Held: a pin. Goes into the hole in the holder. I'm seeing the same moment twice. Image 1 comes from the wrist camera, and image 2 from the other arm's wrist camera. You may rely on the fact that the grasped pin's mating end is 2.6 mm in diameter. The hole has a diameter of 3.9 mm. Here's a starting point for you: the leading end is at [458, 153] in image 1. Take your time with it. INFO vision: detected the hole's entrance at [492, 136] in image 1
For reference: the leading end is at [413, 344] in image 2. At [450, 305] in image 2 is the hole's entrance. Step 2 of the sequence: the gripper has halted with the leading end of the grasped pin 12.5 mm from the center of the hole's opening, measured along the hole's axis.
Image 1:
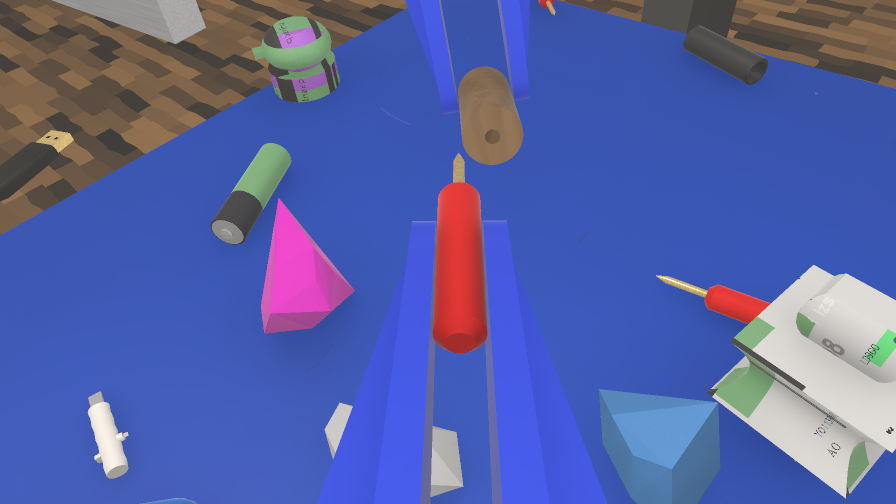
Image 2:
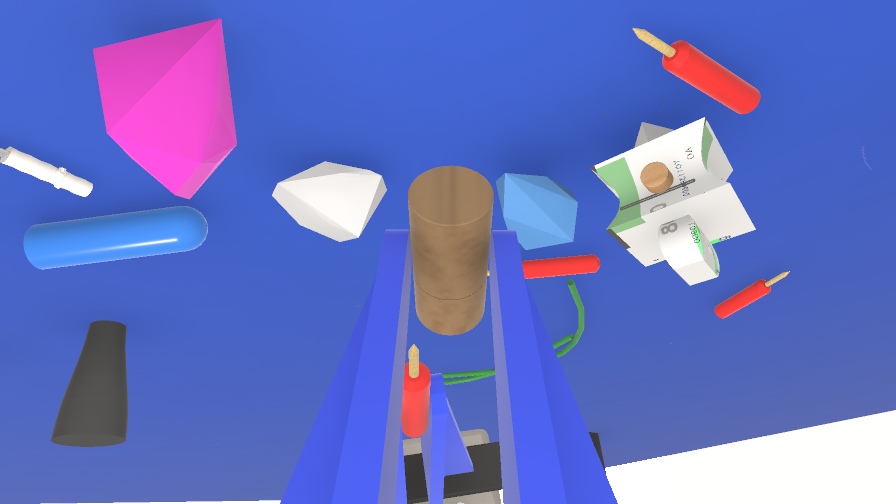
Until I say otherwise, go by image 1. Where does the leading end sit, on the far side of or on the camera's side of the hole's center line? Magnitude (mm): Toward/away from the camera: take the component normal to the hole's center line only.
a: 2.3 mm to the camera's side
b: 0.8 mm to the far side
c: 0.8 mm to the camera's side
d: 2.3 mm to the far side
a

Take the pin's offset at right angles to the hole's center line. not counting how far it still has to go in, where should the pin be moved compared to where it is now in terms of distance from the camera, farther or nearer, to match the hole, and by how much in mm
farther, 2.3 mm

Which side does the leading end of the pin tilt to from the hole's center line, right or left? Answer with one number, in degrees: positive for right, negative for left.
+2.4

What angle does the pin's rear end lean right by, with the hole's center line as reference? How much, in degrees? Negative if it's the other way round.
-2.4

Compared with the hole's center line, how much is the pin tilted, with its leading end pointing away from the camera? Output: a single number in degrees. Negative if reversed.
-6.0

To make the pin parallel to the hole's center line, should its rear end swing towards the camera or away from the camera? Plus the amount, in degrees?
6.0° towards
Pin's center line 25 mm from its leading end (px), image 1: [459, 216]
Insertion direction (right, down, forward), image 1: [-0.01, -0.55, 0.84]
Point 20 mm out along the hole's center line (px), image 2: [449, 352]
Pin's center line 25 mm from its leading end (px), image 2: [414, 384]
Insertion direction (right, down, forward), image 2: [-0.01, -0.64, -0.77]
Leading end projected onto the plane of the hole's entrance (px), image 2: [411, 315]
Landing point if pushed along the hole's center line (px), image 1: [457, 133]
